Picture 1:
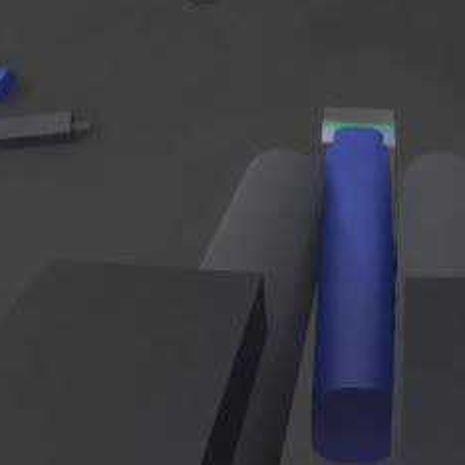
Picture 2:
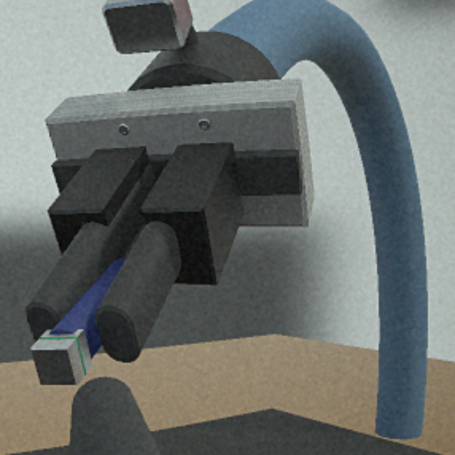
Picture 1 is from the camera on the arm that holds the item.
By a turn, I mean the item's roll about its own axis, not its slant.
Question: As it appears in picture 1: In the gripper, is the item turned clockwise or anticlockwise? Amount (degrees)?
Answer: Clockwise, 4°
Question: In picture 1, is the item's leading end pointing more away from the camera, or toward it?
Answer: Away
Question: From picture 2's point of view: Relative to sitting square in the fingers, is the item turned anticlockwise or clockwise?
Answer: Anticlockwise
